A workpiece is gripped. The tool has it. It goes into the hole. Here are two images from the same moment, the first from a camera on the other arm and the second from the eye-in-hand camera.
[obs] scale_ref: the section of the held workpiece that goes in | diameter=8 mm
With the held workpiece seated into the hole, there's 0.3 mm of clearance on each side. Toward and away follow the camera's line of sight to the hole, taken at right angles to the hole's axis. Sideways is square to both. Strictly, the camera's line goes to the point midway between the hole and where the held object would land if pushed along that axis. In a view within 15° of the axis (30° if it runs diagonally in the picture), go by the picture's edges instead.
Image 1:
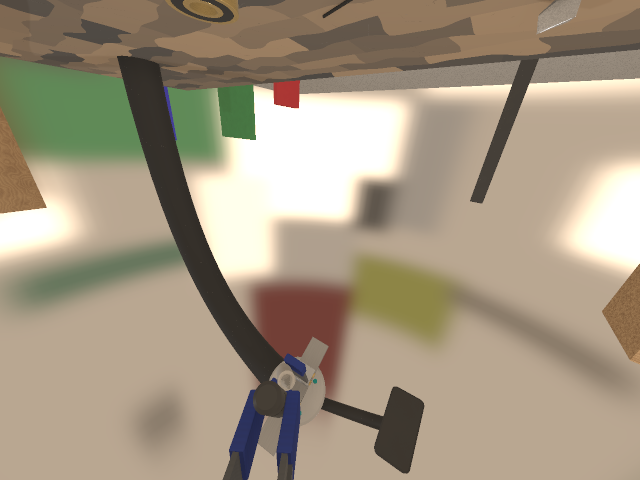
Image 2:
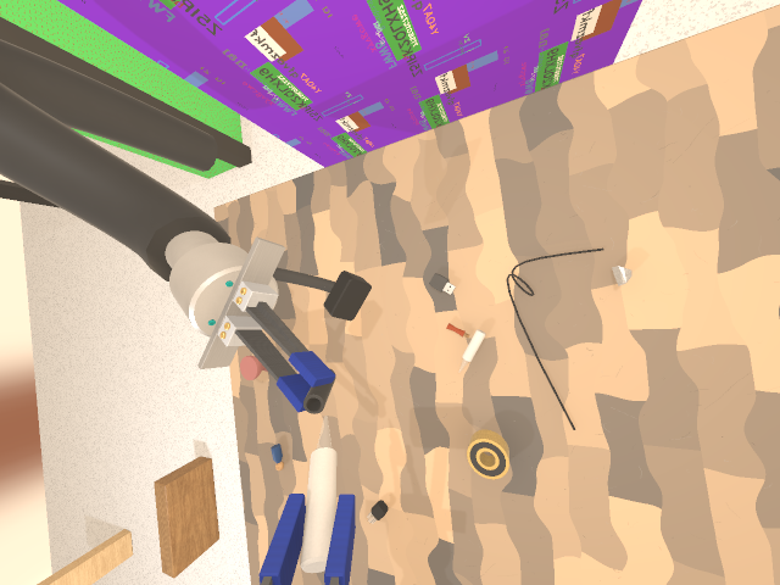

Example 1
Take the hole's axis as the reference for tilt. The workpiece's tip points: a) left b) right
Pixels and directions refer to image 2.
a
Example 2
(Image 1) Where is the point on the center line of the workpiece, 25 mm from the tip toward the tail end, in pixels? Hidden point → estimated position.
(286, 379)
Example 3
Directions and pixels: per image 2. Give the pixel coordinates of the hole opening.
(313, 404)
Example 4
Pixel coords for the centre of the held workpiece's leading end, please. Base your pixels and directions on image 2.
(325, 416)
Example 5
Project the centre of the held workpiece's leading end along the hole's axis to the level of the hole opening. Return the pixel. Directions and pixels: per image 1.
(286, 385)
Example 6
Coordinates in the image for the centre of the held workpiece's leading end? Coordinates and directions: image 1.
(288, 387)
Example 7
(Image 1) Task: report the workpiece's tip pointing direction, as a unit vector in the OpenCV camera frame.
[0.20, -0.37, -0.91]
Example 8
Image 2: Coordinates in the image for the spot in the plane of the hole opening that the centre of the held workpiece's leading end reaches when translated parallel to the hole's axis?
(329, 407)
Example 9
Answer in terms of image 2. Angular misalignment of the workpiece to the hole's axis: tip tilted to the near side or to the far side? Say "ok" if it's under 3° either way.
Near side
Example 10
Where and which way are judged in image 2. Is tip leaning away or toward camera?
toward
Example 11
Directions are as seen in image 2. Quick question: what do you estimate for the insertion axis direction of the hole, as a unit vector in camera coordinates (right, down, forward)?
[0.00, -0.18, 0.98]
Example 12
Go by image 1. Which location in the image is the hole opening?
(279, 403)
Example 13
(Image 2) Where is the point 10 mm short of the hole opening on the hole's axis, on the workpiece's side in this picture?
(308, 415)
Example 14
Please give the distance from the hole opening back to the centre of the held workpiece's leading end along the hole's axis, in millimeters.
9
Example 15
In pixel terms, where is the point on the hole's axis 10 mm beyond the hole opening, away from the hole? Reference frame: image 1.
(282, 404)
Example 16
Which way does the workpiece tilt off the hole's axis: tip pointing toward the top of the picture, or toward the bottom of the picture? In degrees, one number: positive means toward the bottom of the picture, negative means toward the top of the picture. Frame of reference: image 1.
17
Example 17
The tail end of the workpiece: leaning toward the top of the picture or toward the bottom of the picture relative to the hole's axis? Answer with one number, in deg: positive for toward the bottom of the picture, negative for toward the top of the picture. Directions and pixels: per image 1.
-17
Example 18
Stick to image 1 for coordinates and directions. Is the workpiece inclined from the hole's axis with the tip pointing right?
Yes
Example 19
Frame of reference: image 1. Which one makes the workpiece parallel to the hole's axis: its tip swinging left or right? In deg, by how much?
12° left
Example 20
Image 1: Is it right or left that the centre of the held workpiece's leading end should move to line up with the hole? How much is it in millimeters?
3 mm left
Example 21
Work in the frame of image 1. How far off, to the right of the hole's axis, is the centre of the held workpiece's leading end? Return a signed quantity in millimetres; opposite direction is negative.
3
